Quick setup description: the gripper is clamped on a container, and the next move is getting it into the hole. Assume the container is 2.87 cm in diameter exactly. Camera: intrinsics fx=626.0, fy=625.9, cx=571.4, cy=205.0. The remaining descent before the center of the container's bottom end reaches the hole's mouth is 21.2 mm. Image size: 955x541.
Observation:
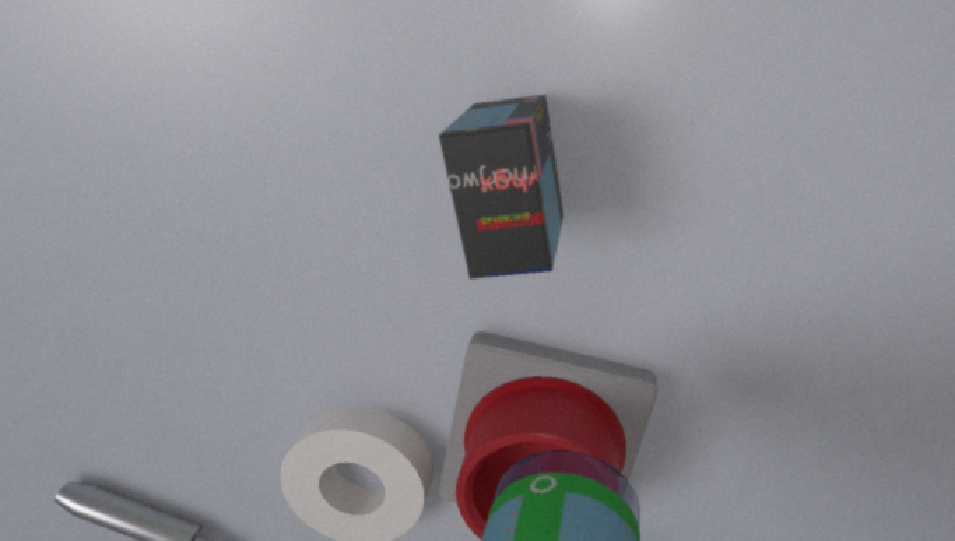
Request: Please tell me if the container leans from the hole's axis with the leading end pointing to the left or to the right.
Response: right
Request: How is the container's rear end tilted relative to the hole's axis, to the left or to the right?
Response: left
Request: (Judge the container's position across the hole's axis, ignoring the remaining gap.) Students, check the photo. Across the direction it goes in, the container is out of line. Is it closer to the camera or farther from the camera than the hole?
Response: Closer
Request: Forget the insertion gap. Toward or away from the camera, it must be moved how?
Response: Away from the camera
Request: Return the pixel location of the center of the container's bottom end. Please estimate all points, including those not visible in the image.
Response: [568, 501]
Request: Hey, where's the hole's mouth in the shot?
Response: [536, 501]
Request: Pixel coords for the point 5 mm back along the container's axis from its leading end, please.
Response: [565, 521]
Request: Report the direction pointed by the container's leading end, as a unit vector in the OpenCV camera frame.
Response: [0.11, -0.34, 0.93]
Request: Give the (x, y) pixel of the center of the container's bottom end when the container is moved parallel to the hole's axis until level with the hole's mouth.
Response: [574, 429]
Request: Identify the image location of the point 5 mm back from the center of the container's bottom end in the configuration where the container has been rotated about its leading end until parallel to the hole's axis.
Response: [566, 521]
